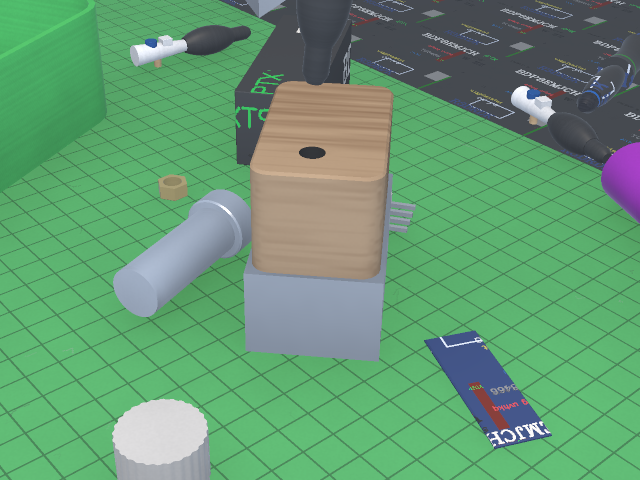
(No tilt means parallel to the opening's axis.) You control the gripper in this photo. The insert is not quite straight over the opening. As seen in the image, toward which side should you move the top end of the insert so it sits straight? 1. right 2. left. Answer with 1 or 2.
2

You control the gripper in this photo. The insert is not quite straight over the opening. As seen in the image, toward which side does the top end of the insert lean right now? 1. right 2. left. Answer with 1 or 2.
1

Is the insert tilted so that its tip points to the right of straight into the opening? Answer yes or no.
no

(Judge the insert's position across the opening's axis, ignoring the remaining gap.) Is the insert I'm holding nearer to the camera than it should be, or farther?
It's nearer than it should be.

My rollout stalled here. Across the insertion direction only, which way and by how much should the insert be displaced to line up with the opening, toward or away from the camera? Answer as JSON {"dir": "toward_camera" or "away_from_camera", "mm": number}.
{"dir": "away_from_camera", "mm": 3.9}
